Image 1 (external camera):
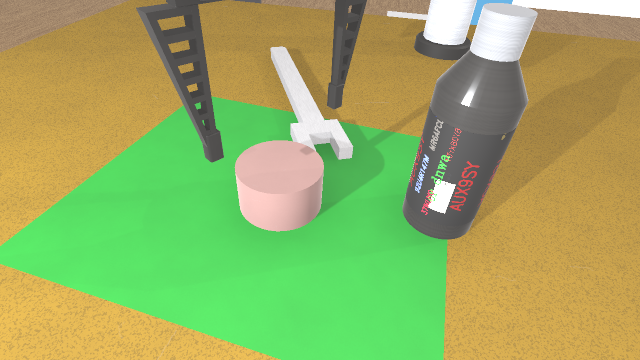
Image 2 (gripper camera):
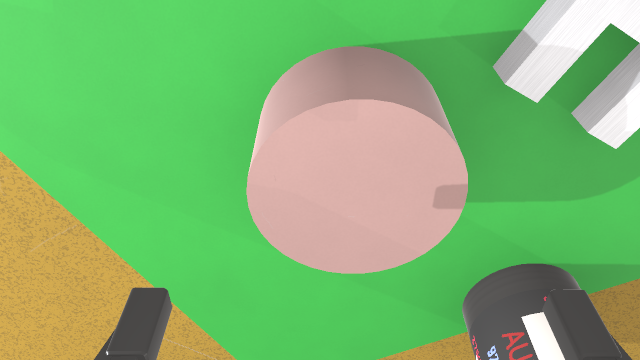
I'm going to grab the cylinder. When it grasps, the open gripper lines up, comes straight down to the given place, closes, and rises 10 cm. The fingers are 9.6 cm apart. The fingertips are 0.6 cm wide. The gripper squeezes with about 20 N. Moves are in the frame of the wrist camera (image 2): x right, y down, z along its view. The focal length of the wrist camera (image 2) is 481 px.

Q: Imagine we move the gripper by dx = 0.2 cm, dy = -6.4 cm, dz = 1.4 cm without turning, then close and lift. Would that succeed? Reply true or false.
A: false

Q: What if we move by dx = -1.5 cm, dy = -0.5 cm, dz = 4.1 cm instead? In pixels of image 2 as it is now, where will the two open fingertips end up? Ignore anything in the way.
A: [165, 253] and [446, 254]

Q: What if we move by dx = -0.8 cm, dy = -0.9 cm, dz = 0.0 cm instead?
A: [140, 262] and [514, 263]

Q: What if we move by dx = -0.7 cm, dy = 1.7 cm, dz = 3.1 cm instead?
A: [177, 328] and [477, 329]

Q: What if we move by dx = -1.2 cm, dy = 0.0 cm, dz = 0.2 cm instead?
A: [124, 296] and [494, 298]

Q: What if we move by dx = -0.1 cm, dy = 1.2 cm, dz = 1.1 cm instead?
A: [179, 330] and [522, 332]
